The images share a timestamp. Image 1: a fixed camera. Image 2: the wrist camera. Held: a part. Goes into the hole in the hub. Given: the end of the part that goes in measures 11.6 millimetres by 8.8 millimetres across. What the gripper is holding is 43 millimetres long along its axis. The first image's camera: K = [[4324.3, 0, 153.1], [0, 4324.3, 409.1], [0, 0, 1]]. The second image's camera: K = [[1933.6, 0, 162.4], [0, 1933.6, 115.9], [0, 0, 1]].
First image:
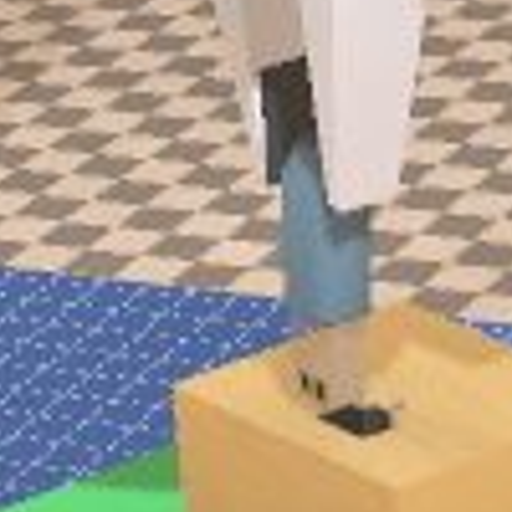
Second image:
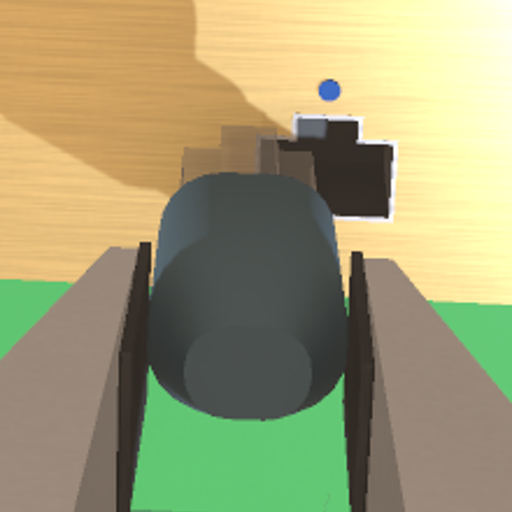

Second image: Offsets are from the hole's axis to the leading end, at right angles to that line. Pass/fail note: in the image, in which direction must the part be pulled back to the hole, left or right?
Right
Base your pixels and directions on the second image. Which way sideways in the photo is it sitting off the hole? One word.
left
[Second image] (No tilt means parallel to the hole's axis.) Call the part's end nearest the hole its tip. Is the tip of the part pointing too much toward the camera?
No
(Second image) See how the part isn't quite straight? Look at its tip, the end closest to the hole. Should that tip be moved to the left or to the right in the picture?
Right
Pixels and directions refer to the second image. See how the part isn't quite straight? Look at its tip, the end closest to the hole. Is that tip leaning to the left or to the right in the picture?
Left
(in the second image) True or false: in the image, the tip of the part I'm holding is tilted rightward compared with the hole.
False
